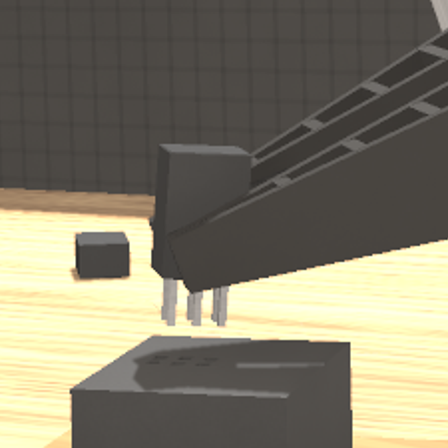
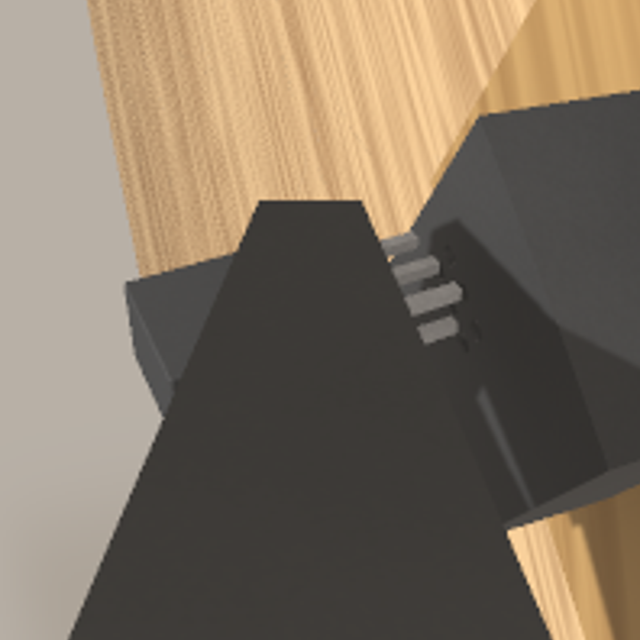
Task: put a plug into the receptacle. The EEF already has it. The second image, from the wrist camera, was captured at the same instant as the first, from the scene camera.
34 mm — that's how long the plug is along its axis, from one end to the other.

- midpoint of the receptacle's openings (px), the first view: [182, 360]
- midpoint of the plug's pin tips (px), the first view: [193, 323]
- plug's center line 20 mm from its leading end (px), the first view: [200, 222]
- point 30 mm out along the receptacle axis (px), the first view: [177, 206]
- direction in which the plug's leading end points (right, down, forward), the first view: [-0.06, 0.99, 0.11]
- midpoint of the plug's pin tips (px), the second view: [434, 281]
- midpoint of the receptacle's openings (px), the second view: [456, 299]
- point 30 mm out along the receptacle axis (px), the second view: [224, 350]
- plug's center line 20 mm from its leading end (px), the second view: [274, 330]
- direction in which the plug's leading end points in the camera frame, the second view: [0.91, -0.24, 0.33]
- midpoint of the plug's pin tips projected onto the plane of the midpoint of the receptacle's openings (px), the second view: [478, 271]
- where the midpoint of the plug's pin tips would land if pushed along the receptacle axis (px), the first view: [194, 351]
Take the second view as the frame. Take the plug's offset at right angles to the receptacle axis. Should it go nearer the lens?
No
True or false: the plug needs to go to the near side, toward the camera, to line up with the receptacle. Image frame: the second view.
False
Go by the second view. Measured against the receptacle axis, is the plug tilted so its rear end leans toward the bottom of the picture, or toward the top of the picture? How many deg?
down, 5 deg
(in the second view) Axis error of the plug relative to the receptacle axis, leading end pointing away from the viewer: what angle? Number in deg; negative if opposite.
+3
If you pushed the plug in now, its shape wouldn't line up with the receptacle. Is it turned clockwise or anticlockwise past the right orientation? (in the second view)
It's turned anticlockwise past it.
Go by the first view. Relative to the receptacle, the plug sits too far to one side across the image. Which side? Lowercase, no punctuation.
right
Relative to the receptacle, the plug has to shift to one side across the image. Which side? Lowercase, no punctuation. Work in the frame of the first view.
left
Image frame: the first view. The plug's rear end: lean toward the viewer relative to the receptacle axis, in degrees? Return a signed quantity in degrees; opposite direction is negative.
+1
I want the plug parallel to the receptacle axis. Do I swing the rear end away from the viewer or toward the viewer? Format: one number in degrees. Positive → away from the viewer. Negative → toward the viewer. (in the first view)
+1
